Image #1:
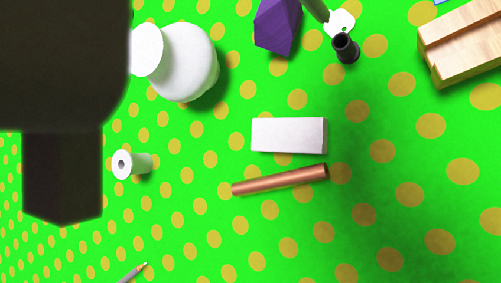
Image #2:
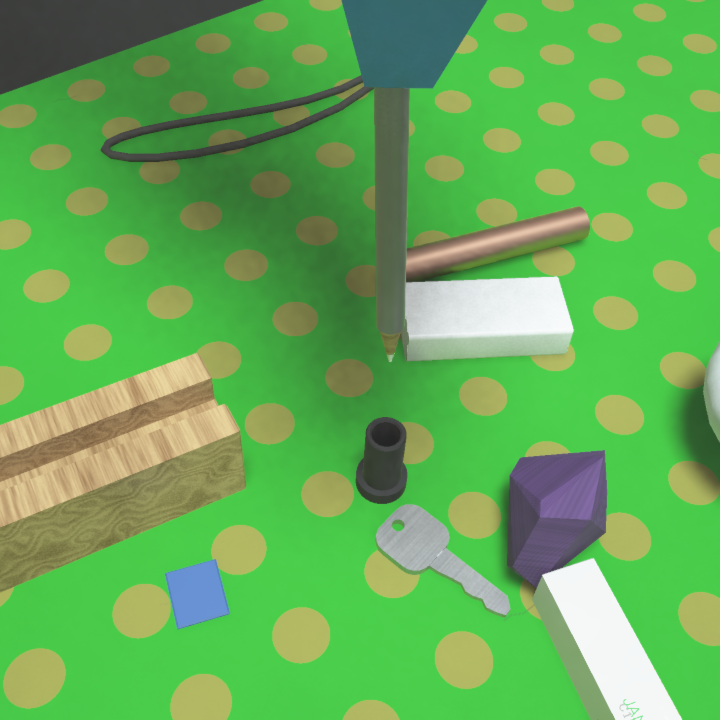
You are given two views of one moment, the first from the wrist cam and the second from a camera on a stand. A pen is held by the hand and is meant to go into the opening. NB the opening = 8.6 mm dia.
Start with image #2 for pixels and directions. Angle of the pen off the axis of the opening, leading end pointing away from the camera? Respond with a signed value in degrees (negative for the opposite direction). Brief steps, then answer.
If it were straight, the pen would be seen about 38° from end-on
It's seen about 45° from end-on
Its upper end leans 45 - 38 = 7° away from the camera, so its leading end points towards the camera
So: -7
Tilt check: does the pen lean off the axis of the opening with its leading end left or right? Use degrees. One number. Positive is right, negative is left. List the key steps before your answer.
Leading end at [390, 361]
50 mm back along its center line: [391, 208]
If it were straight, that would be at [404, 224]
The difference has a component of 14.8 px left
At about 4.39 px/mm, that's 14.8 / 4.39 = 3.4 mm
Its upper end leans asin(3.4 / 50) = 4° that way, so its leading end points right
So: 4
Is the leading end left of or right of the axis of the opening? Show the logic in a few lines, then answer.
Leading end at [390, 361], opening at [386, 433]
Gap along the axis ≈ 33.2 mm
Pushed straight in, it lands at [383, 430]
Its miss has a component of 3.4 px left
Scale that way ≈ 3.39 px/mm
Offset = 3.4 / 3.39 = 1.0 mm
So: Left
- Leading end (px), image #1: [328, 22]
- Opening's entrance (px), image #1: [340, 41]
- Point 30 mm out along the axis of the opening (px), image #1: [328, 23]
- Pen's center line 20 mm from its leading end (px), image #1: [320, 11]
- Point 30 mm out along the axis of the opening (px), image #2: [392, 371]
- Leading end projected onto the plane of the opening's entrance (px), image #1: [341, 42]
